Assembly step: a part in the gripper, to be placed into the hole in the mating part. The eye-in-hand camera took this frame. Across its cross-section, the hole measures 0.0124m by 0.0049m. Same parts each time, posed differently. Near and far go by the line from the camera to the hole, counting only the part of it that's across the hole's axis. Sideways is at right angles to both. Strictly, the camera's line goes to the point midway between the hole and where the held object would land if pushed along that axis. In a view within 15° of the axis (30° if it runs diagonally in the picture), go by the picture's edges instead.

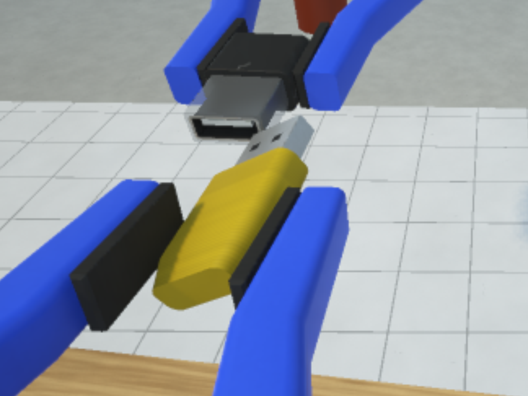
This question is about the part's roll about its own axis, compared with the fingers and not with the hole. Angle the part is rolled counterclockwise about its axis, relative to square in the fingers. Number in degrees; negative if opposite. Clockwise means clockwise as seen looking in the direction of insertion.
29.2

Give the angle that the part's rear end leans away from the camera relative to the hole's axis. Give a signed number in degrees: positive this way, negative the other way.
-0.1
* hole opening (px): (226, 129)

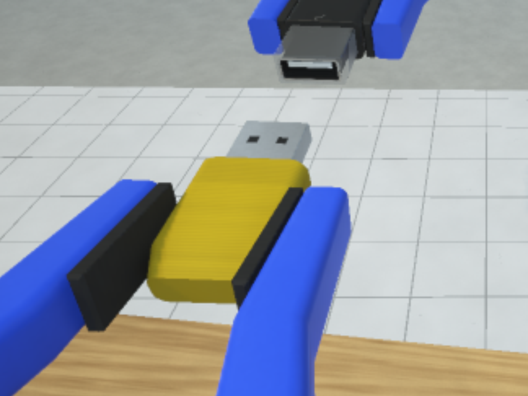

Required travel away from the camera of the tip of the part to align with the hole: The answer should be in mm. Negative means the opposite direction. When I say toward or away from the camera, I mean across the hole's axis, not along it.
0.0

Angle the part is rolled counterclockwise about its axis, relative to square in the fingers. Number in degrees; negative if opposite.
0.0

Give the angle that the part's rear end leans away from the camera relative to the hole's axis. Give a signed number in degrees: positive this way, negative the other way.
0.0
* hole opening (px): (309, 70)
